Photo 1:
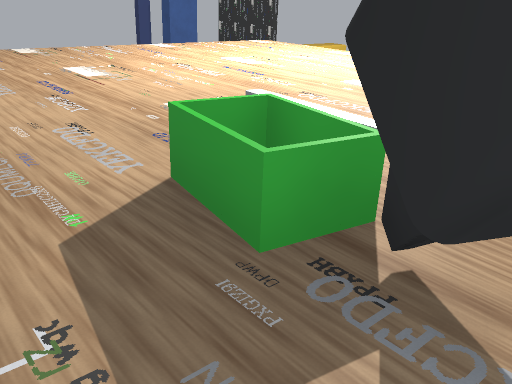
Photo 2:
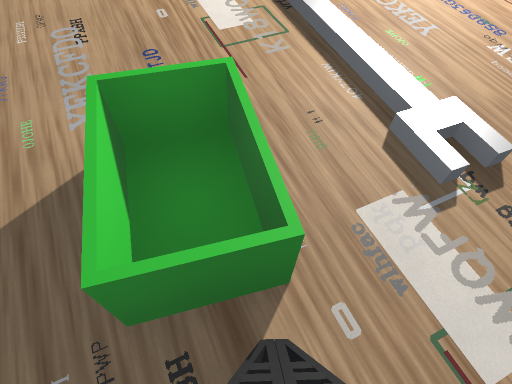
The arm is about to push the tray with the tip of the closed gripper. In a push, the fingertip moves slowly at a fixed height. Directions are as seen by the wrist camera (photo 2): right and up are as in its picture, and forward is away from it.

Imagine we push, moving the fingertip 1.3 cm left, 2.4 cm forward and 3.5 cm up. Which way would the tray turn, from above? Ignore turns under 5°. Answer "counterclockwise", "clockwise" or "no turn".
counterclockwise

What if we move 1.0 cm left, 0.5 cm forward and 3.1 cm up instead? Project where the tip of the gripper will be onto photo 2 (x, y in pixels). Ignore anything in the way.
[243, 261]

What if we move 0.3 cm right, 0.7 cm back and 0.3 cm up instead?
[284, 360]
